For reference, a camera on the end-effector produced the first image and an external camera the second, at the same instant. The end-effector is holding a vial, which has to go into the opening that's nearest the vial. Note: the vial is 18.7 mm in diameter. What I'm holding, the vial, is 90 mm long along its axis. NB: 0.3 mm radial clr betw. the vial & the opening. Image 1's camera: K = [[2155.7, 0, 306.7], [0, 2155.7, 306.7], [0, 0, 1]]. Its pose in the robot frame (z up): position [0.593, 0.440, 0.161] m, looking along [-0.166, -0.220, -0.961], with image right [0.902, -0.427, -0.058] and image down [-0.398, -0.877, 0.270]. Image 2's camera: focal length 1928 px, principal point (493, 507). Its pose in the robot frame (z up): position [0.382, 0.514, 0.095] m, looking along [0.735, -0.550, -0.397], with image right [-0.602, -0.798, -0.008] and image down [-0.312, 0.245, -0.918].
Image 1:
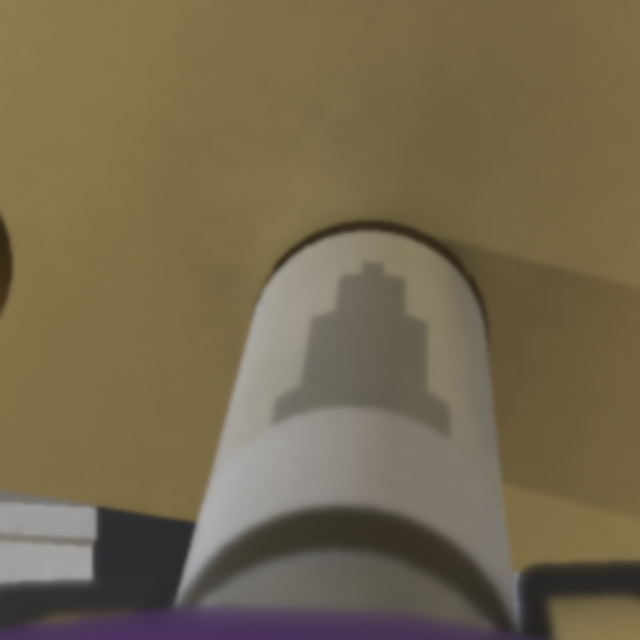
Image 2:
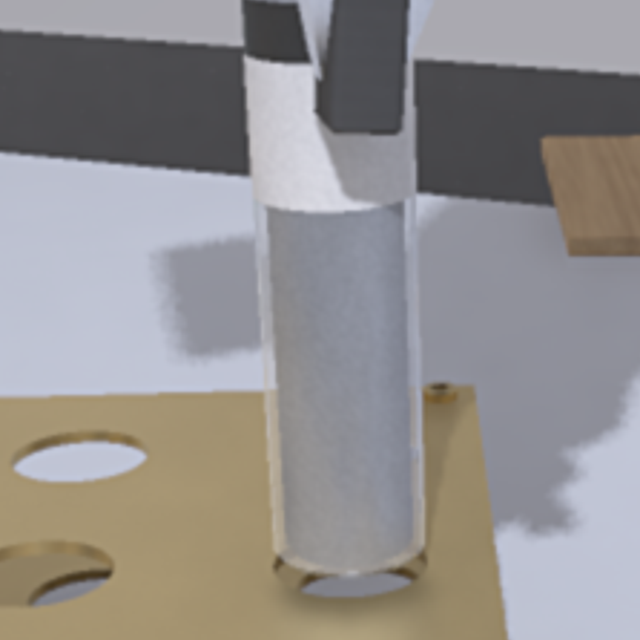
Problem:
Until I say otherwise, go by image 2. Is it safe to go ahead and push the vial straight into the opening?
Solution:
Yes. It's lined up and straight, so push it straight in.
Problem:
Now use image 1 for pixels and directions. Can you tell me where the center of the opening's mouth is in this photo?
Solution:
(369, 335)
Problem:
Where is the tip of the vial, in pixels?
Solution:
(368, 342)
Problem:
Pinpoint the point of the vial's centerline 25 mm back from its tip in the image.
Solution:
(360, 445)
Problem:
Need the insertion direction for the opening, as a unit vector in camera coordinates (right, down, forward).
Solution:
[0.06, -0.27, 0.96]
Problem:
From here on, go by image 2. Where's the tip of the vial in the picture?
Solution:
(350, 549)
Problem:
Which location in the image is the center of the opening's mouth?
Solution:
(350, 563)
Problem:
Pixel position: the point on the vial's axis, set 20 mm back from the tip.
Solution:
(343, 397)
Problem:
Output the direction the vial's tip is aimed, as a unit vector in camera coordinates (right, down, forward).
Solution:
[0.01, 0.92, 0.39]
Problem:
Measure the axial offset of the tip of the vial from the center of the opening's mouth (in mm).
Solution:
1.9 mm
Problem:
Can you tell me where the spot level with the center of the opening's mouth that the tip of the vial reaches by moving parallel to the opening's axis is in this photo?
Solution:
(350, 563)
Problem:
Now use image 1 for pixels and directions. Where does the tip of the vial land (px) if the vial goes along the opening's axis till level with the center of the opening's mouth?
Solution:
(368, 335)
